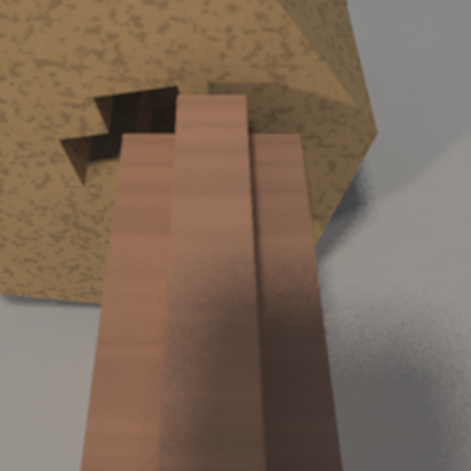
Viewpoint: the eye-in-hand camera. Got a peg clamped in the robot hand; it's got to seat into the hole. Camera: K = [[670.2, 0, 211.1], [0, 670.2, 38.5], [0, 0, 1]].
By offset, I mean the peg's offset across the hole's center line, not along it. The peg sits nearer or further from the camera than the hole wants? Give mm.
Nearer, 7 mm.
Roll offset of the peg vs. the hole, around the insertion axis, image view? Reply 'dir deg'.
cw 11
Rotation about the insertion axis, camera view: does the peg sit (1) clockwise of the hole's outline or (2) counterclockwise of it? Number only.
1
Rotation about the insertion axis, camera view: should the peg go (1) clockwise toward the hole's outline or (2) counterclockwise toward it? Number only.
2
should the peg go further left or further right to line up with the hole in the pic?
further left
